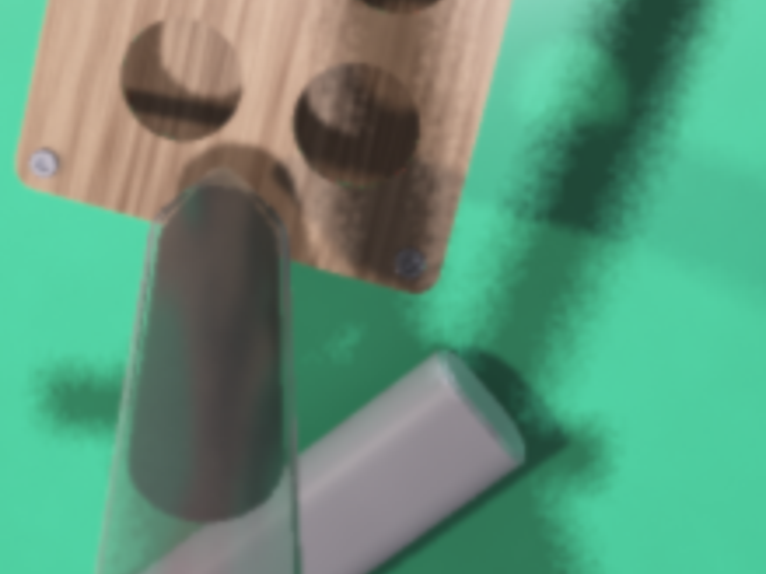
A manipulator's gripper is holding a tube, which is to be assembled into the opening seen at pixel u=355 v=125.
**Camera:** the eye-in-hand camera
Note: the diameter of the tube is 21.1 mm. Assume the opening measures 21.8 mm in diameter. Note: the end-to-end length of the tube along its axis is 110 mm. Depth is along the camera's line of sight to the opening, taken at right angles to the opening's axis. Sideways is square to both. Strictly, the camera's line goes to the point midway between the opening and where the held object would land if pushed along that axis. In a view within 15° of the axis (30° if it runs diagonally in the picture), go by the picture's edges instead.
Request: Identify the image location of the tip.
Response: (222, 180)
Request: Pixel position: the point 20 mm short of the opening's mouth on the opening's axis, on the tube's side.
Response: (346, 158)
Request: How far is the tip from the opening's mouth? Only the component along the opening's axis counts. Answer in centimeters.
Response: 1.1 cm
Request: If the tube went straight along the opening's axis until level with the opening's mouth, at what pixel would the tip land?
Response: (234, 161)
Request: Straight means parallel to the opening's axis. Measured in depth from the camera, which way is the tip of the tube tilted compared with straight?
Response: Toward the camera
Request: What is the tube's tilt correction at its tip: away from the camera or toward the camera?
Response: The tip needs 9° away from the camera.
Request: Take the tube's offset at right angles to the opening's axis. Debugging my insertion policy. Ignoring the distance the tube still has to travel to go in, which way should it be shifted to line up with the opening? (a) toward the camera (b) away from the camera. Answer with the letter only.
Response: a
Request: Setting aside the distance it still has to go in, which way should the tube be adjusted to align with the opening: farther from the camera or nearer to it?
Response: Nearer
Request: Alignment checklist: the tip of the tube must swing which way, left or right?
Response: right
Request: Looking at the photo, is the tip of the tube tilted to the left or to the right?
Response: To the left.
